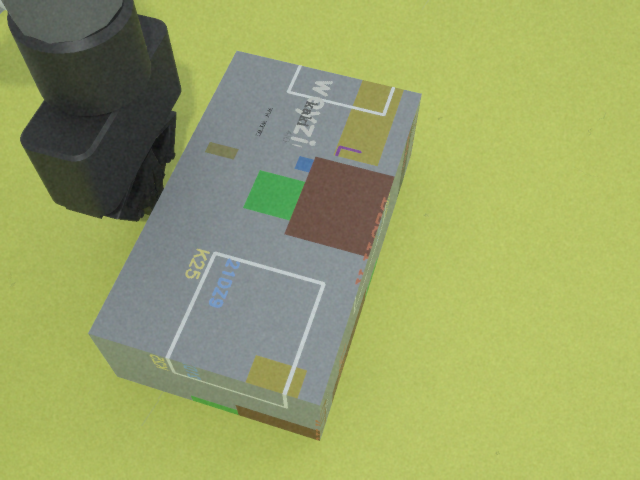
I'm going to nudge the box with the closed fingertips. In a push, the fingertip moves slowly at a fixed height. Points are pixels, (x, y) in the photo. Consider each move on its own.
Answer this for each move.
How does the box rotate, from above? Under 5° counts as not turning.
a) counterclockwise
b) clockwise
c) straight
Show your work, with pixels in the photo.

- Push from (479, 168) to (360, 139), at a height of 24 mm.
Center of mass: (275, 230)
Looking along the push, its line passes 80 mm right of the center of mass.
Pushing on the right turns it counterclockwise.
Answer: a

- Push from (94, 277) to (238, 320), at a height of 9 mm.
Center of mass: (275, 230)
Looking along the push, its line passes 50 mm right of the center of mass.
Pushing on the right turns it counterclockwise.
Answer: a

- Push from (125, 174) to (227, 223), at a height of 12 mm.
Center of mass: (275, 230)
Looking along the push, its line passes 1 mm right of the center of mass.
That leaves almost no lever to turn it.
Answer: c

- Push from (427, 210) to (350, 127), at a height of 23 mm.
Center of mass: (275, 230)
Looking along the push, its line passes 81 mm right of the center of mass.
Pushing on the right turns it counterclockwise.
Answer: a

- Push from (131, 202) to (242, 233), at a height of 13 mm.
Center of mass: (275, 230)
Looking along the push, its line passes 1 mm left of the center of mass.
That leaves almost no lever to turn it.
Answer: c

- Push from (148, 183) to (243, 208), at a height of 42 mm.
Center of mass: (275, 230)
The line of the push goes through the center of mass.
That leaves almost no lever to turn it.
Answer: c
